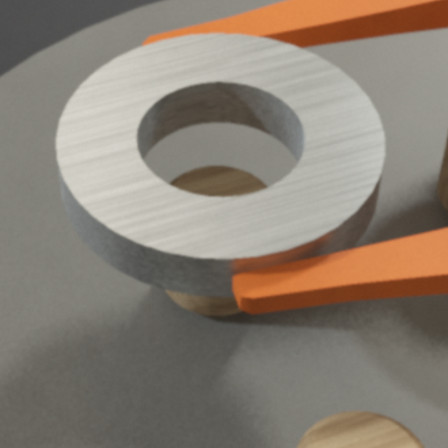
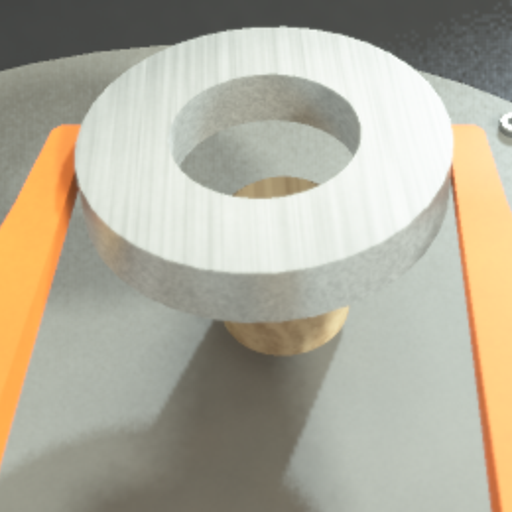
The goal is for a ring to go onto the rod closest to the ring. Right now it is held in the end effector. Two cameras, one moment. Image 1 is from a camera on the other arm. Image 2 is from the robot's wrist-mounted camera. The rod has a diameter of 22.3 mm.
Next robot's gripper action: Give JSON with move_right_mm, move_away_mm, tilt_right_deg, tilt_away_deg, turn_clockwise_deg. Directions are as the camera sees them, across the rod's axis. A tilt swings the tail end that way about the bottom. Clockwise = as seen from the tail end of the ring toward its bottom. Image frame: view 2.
{"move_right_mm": 1.9, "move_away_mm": -0.3, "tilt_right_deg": 0, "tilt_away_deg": 0, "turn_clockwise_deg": 0}
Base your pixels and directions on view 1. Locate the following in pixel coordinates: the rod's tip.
(217, 199)
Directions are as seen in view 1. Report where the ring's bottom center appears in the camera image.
(220, 177)
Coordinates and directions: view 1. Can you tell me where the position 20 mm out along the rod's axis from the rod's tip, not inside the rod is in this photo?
(218, 118)
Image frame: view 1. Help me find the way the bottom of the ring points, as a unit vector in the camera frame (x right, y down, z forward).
[-0.01, 0.61, 0.79]
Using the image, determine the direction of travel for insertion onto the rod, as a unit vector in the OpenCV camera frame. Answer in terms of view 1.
[-0.01, 0.60, 0.80]
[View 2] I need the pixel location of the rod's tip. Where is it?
(281, 214)
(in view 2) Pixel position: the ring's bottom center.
(267, 179)
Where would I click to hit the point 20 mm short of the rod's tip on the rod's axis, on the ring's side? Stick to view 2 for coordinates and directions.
(276, 118)
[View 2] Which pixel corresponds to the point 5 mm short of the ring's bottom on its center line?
(266, 155)
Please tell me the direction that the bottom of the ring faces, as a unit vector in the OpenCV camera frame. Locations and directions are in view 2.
[0.00, 0.85, 0.53]
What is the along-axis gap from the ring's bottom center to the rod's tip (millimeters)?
7.4
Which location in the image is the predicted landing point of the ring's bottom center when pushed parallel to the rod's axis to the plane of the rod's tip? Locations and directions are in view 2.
(269, 213)
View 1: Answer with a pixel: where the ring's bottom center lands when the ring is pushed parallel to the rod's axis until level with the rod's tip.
(219, 206)
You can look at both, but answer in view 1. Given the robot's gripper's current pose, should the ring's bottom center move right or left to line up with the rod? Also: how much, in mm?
0.4 mm left
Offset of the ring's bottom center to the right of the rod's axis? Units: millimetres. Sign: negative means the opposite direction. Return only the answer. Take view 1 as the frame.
0.4
